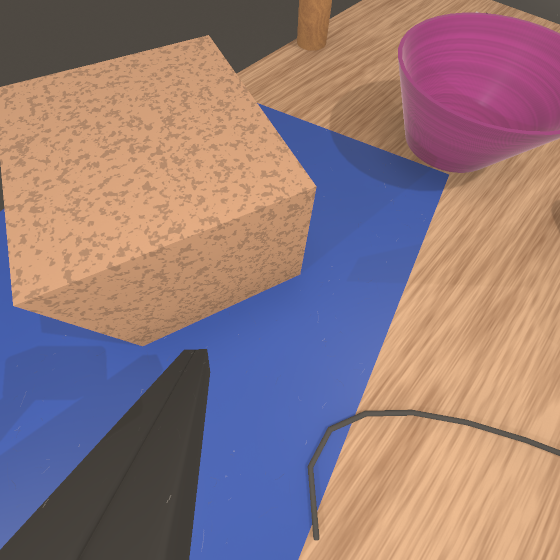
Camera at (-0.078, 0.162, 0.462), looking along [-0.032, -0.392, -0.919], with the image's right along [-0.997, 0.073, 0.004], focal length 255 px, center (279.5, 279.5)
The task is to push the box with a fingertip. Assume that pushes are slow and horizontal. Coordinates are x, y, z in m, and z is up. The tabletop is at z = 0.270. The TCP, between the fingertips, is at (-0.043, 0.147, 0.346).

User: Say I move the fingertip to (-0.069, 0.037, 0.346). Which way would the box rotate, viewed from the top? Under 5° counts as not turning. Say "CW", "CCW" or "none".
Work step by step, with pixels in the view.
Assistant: The push goes from (198, 359) to (250, 169).
In the view, it goes mostly up.
The center of mass is at (174, 198). Projected to the push's height, it's at (158, 168).
The push's line passes right of the center of mass.
Pushing up, right of the center of mass, turns it counterclockwise.
Answer: CCW
